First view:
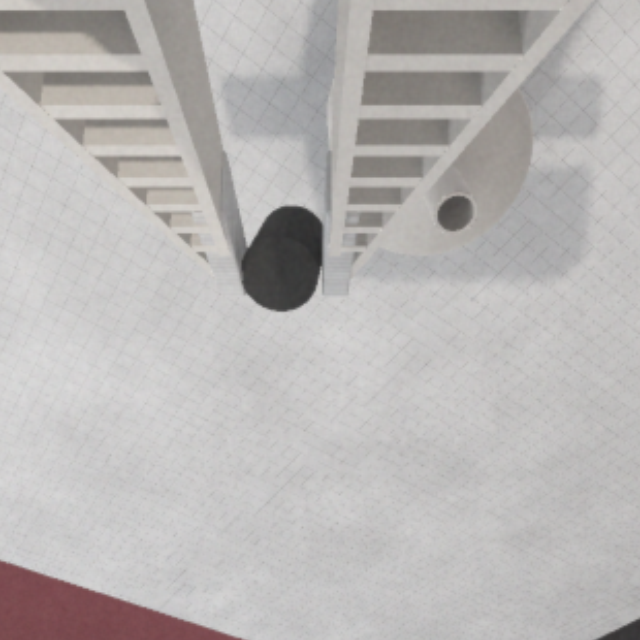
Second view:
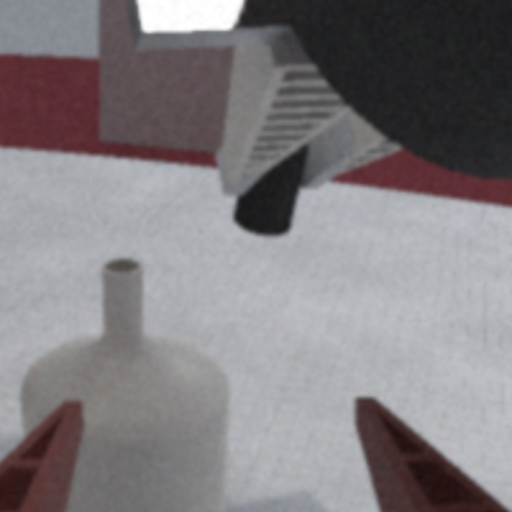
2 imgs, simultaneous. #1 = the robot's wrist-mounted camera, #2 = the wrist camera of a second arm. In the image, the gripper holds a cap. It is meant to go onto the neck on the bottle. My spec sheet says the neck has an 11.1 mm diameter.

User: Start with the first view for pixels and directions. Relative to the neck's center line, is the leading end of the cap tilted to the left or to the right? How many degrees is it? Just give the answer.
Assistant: right, 3.2°
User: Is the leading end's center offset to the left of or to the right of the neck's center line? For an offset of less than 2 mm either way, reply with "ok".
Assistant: left
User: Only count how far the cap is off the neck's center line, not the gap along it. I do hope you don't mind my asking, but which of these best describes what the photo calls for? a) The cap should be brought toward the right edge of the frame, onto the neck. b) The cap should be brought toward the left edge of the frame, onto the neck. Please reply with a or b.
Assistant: a
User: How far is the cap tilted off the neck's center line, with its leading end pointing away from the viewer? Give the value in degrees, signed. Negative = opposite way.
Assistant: 8.8
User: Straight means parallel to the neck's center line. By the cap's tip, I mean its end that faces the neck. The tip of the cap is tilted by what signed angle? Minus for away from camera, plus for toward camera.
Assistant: -8.8°
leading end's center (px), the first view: (293, 239)
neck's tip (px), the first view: (455, 213)
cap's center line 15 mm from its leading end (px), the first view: (285, 259)
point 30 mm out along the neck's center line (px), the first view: (483, 271)
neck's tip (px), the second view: (122, 265)
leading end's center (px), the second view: (261, 223)
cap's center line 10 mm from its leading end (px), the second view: (268, 190)
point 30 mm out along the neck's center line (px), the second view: (121, 156)
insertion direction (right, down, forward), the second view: [-0.02, 0.88, 0.47]
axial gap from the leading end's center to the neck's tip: 7 mm
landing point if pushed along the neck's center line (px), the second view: (260, 245)
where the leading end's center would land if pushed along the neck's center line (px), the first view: (293, 227)
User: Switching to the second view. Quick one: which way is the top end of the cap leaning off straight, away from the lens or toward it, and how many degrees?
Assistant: Toward the lens, 5.6°
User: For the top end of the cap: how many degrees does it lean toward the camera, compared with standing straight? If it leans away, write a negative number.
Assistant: +5.6°
